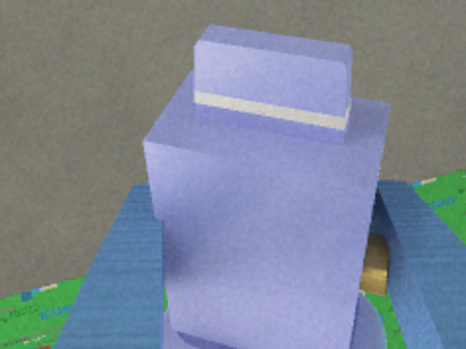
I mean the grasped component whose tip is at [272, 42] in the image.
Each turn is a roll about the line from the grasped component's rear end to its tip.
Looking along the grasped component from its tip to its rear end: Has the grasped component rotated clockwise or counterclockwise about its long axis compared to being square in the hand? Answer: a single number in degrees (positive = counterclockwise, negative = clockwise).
-20
